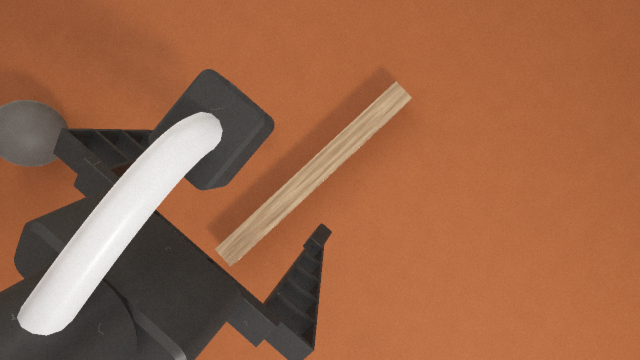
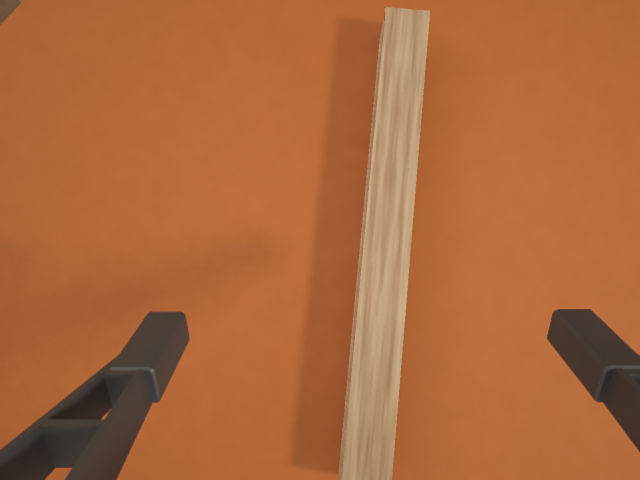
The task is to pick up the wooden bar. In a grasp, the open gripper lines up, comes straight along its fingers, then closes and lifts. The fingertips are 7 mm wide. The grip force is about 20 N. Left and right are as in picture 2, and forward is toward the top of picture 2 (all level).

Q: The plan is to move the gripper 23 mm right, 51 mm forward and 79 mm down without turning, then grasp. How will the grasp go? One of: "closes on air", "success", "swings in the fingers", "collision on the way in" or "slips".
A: success
